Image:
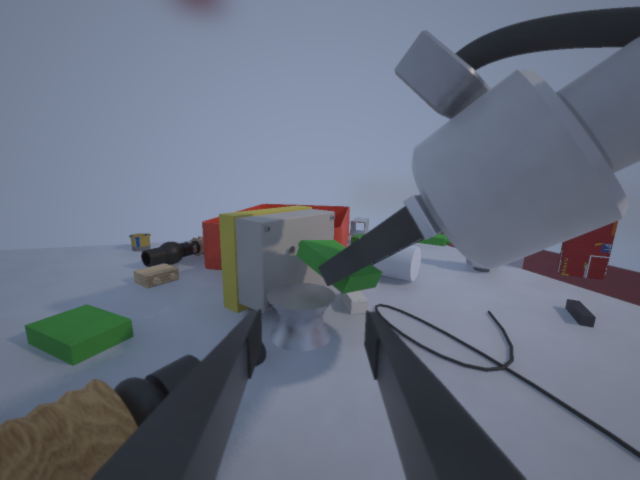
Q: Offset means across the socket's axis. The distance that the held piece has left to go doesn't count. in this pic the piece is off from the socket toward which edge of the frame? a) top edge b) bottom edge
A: a
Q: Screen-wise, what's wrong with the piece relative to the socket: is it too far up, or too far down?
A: It's too far up on the screen.
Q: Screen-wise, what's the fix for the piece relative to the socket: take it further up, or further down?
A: Take it further down on the screen.
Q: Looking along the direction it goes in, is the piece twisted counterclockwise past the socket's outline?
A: No.
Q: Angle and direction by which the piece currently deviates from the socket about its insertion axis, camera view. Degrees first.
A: 6° clockwise
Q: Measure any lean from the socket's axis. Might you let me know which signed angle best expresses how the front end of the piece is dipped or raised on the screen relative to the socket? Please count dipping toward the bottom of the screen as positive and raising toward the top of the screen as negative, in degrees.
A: -19°
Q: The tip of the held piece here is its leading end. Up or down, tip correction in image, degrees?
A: Down 19°
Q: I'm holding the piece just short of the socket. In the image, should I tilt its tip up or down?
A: Down
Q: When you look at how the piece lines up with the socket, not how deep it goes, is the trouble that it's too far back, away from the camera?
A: No
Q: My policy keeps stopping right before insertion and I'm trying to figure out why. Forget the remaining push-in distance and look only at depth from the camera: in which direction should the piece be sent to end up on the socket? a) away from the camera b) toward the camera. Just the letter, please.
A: a
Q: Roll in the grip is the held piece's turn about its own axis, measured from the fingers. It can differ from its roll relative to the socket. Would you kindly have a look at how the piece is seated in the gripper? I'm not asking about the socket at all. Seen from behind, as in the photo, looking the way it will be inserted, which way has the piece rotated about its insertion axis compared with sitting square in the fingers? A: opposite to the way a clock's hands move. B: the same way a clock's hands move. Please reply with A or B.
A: B
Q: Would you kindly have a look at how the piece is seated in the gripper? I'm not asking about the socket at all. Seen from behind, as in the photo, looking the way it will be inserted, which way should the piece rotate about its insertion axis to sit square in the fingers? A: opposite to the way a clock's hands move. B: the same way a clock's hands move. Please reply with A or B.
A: A
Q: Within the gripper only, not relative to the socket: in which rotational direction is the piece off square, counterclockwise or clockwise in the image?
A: Clockwise
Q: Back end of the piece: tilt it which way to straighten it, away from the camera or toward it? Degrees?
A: Away from the camera, 5°
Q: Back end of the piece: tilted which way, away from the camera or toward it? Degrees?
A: Toward the camera, 5°
